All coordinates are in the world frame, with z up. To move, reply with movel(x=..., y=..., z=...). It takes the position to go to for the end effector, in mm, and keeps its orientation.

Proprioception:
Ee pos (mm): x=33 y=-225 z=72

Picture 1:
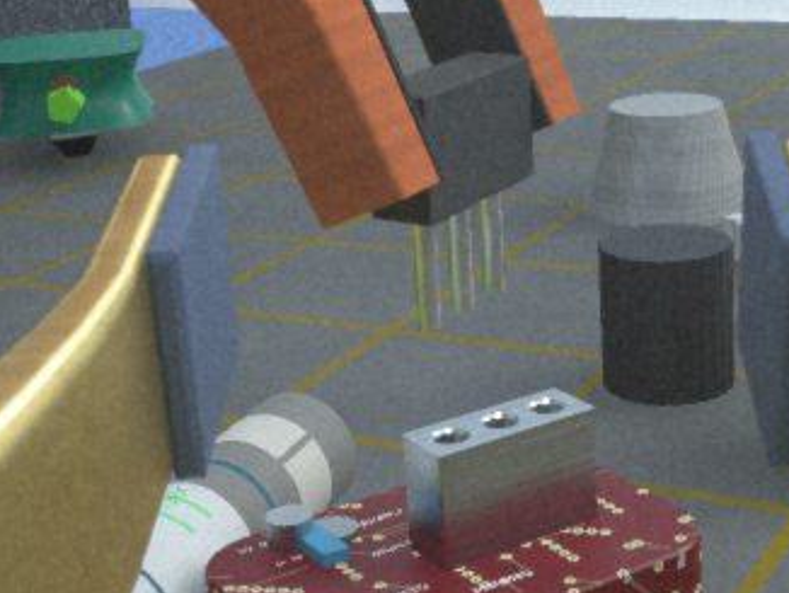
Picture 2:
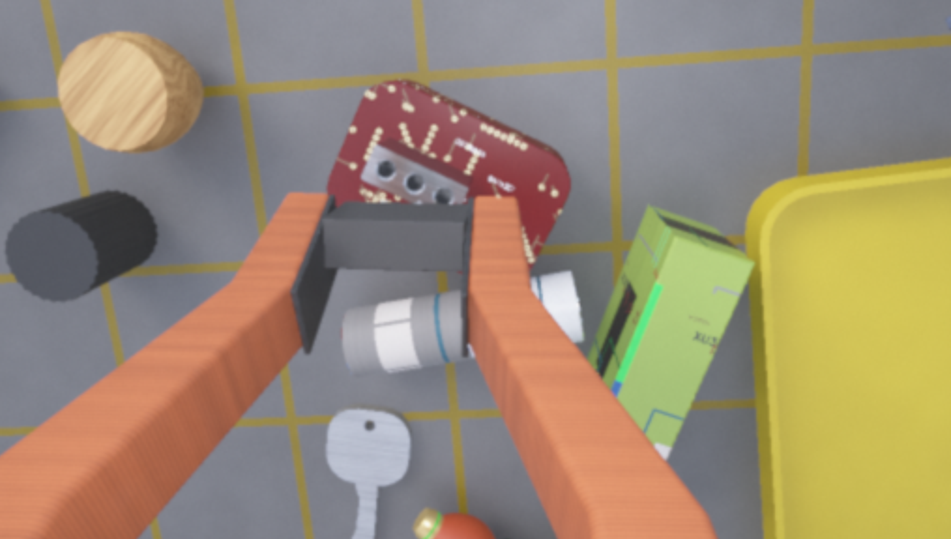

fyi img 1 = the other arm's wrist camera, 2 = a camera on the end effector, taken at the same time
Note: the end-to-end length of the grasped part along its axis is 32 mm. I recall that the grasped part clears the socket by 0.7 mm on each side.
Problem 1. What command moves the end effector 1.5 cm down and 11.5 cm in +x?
movel(x=148, y=-225, z=57)
